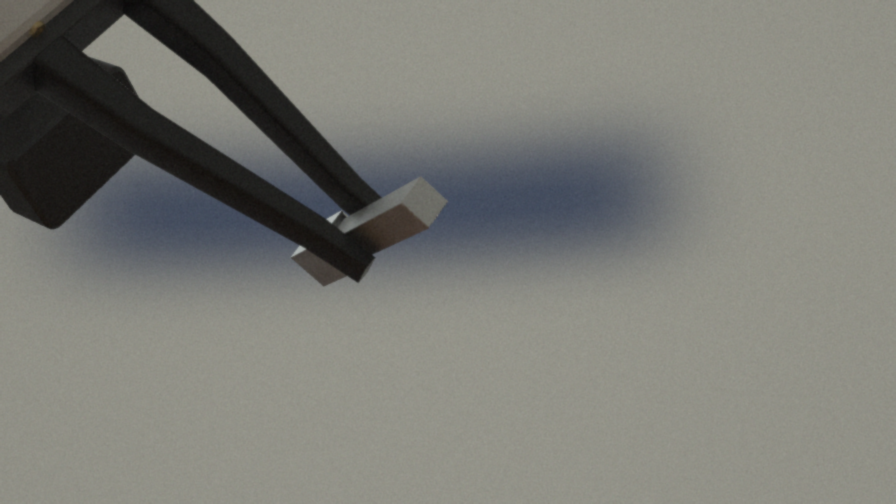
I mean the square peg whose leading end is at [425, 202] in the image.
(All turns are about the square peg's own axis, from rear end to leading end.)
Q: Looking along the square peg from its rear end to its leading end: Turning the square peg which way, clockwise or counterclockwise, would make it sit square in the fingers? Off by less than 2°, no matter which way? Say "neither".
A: Counterclockwise

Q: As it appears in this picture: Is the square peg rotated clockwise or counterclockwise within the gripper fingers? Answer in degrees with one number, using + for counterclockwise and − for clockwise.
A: 4
